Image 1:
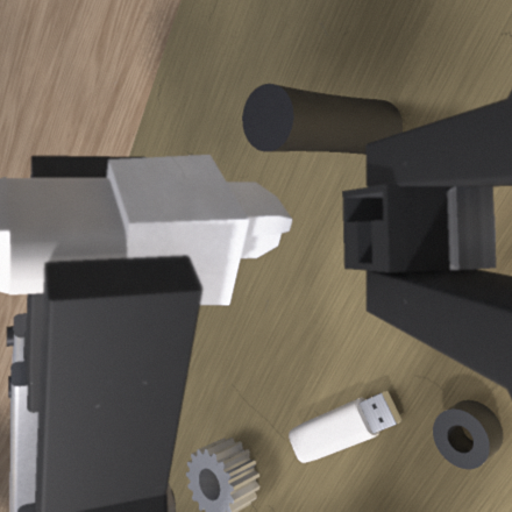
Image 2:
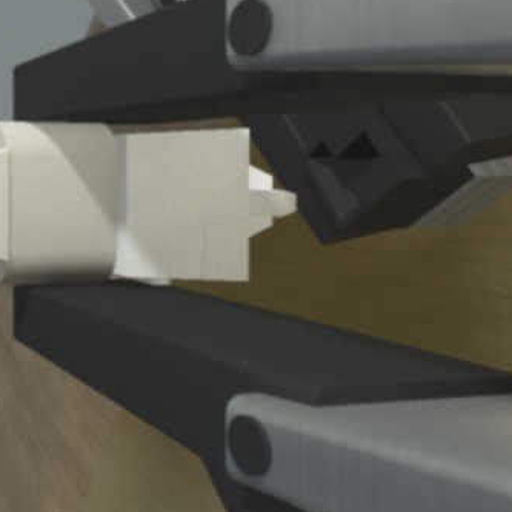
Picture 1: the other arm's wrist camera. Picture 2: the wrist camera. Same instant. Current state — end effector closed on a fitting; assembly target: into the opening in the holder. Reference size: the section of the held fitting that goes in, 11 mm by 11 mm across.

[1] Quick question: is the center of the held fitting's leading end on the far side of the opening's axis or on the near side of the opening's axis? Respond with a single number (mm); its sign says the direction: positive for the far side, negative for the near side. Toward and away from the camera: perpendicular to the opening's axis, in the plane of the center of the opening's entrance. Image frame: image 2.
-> -2.1
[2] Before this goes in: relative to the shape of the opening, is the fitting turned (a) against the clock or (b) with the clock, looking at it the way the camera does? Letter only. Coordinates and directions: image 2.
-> b
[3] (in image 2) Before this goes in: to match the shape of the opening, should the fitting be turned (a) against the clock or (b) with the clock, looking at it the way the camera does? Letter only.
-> a
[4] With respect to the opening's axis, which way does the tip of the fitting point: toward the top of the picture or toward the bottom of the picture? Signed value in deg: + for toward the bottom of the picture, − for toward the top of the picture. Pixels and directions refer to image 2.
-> +1
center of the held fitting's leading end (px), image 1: [279, 224]
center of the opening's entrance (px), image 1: [364, 228]
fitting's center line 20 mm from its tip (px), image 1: [168, 228]
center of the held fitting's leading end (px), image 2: [277, 201]
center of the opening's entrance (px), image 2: [346, 166]
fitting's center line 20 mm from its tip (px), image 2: [154, 202]
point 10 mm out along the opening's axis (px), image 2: [288, 167]
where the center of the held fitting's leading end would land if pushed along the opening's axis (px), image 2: [359, 198]
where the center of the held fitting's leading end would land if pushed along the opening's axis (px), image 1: [348, 224]
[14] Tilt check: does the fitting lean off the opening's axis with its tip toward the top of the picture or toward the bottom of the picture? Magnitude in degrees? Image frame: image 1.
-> 1° up
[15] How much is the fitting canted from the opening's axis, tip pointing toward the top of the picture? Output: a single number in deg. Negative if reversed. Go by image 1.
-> +1
